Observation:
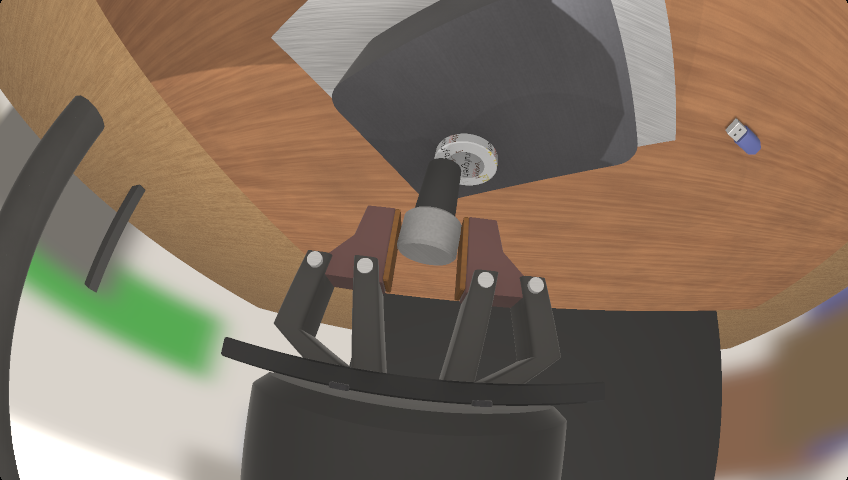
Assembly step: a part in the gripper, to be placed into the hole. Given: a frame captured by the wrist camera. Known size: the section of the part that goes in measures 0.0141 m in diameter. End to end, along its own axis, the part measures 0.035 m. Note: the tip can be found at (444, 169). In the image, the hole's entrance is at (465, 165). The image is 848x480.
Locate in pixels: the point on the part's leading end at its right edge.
(461, 172)
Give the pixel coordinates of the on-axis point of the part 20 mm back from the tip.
(434, 214)
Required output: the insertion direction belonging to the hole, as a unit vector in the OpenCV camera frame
[0.18, -0.86, 0.47]
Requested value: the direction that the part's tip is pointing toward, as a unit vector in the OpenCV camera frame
[0.21, -0.90, 0.39]
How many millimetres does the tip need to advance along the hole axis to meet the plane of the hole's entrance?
3.7 mm
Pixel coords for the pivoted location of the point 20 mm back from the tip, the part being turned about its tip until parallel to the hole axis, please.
(436, 212)
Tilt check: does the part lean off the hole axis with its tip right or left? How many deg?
2 degrees right
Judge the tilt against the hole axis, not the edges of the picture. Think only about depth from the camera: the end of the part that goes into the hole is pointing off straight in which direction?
Toward the camera
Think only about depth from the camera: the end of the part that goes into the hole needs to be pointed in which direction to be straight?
Away from the camera
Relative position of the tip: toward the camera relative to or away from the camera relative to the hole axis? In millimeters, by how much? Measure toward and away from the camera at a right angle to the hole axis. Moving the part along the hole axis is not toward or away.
0.2 mm toward
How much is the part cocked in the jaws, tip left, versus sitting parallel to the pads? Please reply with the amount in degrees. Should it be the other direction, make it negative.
-5
